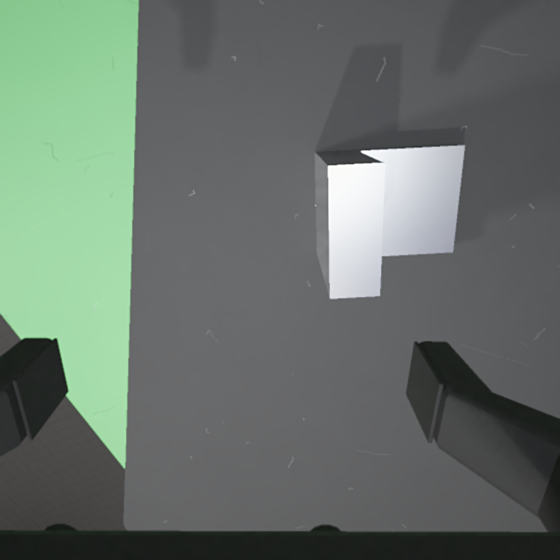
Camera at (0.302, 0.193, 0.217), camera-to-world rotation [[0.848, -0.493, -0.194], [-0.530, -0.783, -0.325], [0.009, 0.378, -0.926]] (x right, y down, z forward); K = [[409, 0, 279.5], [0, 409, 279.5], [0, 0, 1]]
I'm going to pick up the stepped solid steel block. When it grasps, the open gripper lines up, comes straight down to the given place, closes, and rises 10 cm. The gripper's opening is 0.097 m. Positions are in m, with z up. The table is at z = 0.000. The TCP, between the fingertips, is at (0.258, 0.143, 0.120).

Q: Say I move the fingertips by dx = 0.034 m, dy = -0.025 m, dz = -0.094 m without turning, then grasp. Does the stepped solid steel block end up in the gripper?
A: Yes.
